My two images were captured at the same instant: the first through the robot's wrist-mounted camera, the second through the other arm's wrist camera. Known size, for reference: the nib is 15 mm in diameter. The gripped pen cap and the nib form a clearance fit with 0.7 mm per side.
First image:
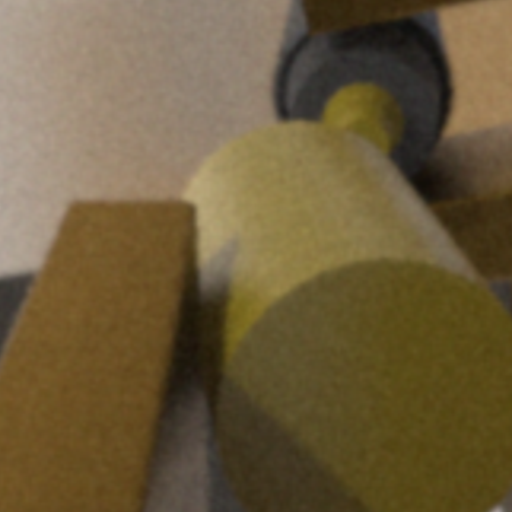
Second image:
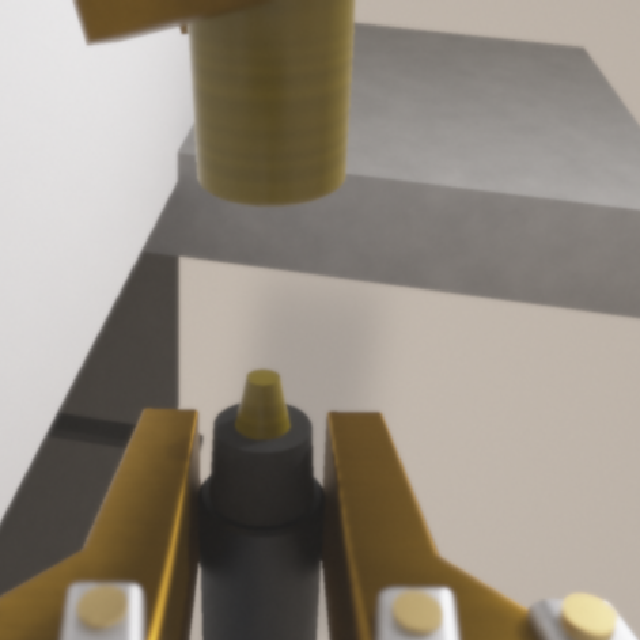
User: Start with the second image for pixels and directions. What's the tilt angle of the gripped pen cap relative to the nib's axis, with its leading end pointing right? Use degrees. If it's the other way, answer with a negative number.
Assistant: 1
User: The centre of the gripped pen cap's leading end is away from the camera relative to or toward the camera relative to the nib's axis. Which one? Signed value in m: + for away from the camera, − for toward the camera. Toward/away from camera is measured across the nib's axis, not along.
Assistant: 0.005
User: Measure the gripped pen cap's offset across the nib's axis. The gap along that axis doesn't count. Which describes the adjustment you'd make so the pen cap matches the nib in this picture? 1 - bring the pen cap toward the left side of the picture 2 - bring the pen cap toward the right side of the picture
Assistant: 1
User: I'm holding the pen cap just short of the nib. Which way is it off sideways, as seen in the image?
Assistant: Right.
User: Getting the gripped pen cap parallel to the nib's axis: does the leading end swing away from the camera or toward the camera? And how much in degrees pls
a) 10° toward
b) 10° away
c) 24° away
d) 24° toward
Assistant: a
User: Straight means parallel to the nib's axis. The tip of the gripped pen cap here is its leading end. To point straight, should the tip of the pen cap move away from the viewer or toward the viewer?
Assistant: toward
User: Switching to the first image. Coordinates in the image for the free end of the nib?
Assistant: [363, 144]
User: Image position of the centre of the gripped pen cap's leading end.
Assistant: [295, 241]
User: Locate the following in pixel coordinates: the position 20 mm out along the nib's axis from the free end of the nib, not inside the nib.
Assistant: [363, 213]
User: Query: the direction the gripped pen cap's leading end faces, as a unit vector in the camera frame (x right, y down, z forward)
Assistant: [-0.16, -0.20, 0.97]
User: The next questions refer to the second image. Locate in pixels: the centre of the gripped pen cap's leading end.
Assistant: [271, 176]
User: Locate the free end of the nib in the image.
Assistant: [263, 376]
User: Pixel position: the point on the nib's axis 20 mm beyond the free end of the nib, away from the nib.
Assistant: [265, 230]
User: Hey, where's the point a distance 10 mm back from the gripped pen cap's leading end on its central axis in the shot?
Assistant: [271, 94]
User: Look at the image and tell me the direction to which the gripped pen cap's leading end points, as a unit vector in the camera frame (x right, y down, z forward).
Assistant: [0.02, 0.82, 0.57]
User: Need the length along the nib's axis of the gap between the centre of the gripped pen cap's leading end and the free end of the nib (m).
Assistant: 0.025
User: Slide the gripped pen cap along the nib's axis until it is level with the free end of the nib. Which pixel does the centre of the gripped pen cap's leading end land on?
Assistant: [268, 359]
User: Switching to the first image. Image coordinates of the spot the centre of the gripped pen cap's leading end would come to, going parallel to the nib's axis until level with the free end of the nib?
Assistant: [306, 148]
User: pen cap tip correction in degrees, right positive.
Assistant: 10
